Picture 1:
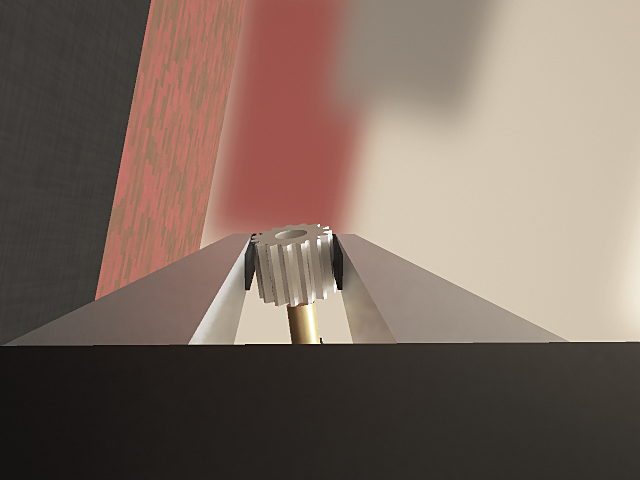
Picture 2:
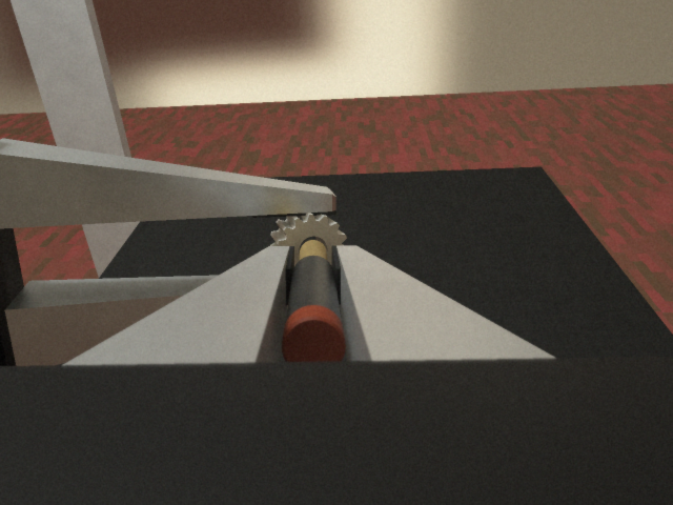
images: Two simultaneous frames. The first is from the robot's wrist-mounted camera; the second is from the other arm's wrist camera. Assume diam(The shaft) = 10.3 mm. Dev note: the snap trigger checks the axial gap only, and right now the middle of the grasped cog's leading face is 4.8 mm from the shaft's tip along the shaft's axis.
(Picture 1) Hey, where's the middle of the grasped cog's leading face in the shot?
x=298, y=290

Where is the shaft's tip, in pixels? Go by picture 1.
x=300, y=303

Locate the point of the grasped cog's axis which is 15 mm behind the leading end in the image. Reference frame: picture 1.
x=293, y=250

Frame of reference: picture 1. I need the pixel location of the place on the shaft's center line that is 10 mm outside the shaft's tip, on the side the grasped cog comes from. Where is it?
x=296, y=276

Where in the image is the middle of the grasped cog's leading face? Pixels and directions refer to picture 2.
x=313, y=250

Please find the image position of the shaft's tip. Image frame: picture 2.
x=313, y=253

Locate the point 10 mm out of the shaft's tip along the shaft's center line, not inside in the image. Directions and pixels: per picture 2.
x=313, y=247

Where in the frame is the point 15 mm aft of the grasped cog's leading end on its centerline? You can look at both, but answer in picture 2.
x=305, y=243

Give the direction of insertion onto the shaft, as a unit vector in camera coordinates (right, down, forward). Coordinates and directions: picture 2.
[0.04, 0.21, -0.98]

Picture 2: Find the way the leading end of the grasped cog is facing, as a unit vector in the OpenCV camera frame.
[0.25, 0.21, -0.95]

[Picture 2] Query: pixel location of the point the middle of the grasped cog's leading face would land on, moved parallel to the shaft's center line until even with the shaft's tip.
x=313, y=253

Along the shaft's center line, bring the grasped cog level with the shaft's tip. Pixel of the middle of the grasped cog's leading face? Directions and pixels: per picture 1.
x=300, y=303

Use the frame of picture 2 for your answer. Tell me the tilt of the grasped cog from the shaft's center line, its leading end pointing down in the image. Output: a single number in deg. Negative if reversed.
0

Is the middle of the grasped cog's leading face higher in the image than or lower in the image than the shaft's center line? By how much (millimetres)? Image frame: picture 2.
0.0 mm

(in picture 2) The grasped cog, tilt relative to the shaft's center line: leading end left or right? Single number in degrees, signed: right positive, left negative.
12

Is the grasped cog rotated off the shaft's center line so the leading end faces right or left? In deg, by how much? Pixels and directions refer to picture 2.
12 degrees right
